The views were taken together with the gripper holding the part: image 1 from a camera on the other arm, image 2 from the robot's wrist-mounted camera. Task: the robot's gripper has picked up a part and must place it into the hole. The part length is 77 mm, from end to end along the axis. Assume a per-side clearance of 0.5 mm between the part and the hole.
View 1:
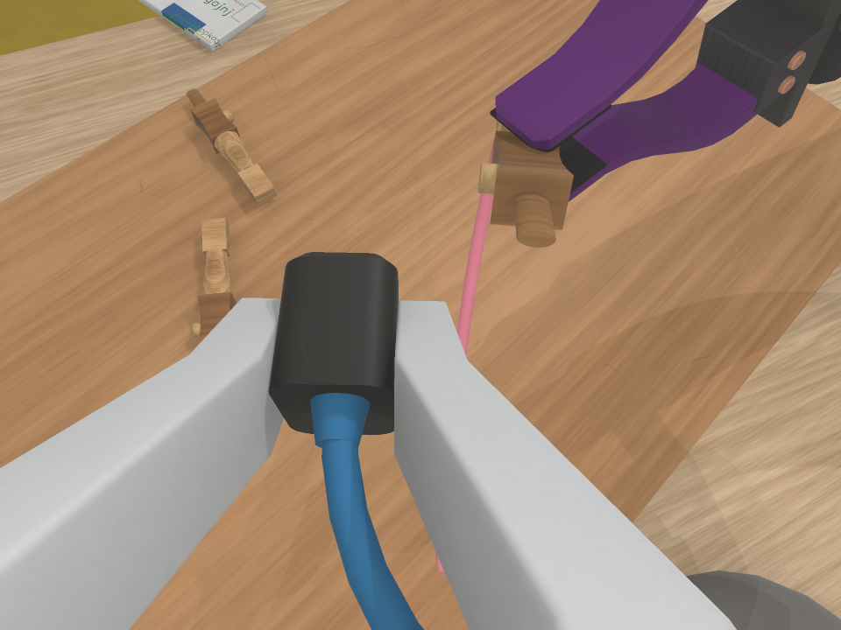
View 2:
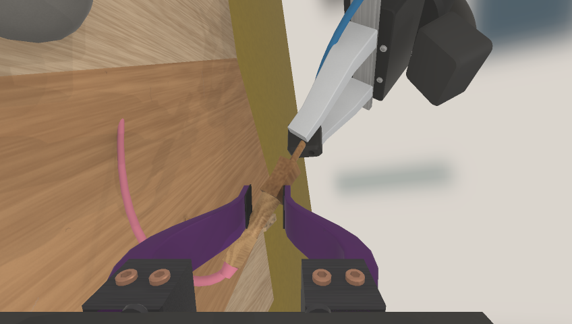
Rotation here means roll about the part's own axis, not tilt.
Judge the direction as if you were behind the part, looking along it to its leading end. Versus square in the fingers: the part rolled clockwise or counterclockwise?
counterclockwise

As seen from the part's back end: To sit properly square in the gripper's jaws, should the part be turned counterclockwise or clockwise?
clockwise

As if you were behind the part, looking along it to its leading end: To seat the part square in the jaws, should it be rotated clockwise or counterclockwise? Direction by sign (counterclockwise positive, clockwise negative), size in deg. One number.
-15.0

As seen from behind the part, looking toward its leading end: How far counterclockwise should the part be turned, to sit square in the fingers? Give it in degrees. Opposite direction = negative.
-15.0
